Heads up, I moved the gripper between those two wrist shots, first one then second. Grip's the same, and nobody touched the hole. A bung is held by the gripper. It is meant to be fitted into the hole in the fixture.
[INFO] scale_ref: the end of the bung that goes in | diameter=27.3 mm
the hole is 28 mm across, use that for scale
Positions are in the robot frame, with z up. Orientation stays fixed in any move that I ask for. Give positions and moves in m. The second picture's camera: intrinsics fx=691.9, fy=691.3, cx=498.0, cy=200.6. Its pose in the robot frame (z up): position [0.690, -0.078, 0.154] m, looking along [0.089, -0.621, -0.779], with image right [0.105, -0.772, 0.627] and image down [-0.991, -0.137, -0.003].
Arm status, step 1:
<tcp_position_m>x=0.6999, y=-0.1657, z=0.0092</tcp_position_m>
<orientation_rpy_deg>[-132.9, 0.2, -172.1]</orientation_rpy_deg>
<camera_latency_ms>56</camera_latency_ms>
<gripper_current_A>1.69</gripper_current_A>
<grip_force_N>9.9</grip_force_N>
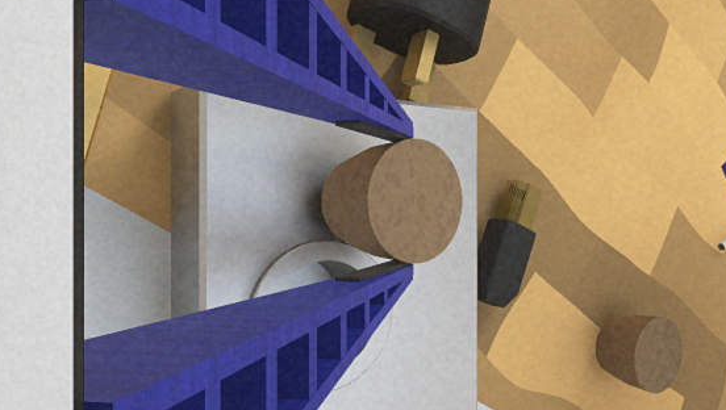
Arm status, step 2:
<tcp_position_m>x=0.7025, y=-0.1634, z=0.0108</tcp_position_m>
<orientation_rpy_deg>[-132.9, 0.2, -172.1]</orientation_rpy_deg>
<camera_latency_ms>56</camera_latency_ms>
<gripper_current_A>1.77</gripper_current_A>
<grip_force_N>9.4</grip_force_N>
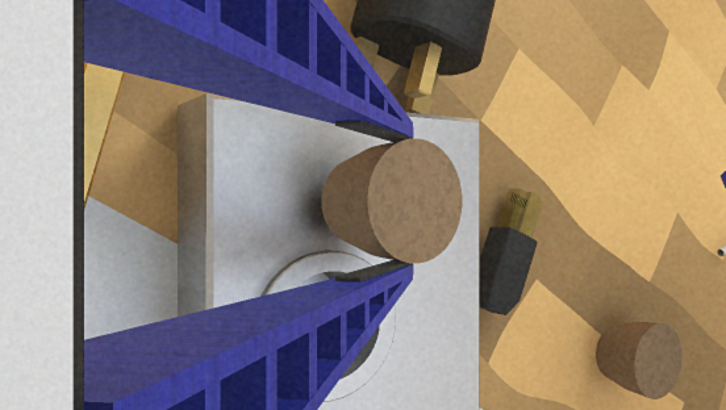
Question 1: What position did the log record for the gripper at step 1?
x=0.6999, y=-0.1657, z=0.0092
